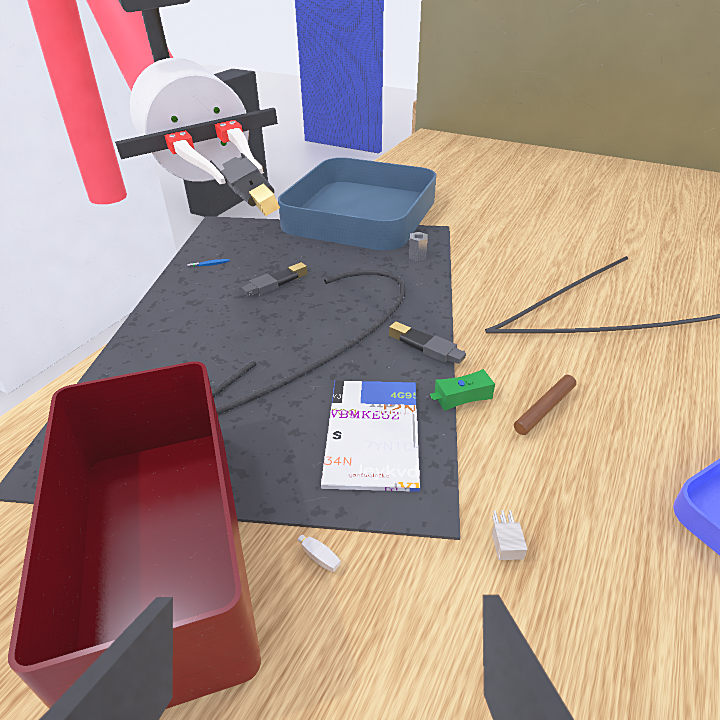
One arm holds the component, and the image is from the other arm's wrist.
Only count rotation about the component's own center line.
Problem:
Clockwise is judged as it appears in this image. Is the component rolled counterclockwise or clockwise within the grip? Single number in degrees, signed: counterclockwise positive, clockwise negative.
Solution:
15

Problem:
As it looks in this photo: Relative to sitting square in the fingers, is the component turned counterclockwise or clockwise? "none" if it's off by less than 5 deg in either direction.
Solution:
Counterclockwise

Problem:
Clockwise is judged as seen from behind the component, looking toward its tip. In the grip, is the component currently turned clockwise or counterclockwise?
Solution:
Clockwise
